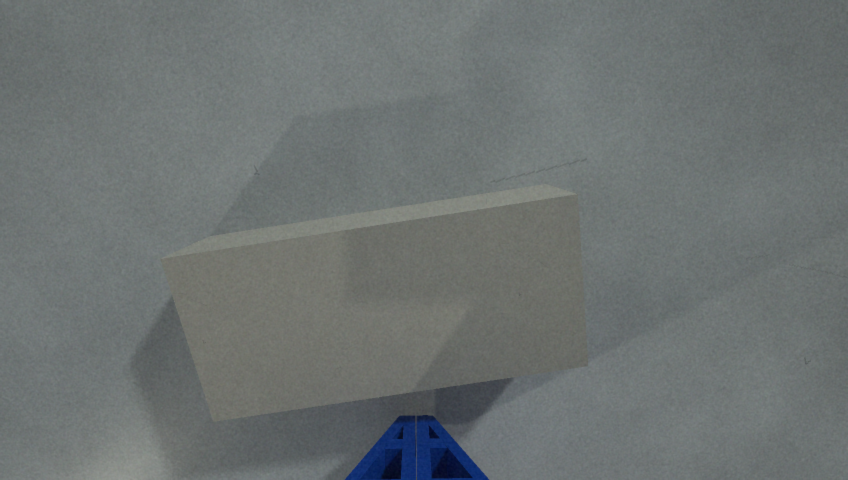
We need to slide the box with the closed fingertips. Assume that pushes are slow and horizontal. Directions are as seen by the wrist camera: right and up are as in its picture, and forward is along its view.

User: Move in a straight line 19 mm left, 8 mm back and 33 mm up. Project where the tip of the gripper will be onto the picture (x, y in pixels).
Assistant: (337, 328)

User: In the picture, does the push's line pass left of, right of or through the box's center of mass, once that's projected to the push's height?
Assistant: Left of it

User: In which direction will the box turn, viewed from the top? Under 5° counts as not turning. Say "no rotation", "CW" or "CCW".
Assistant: CW
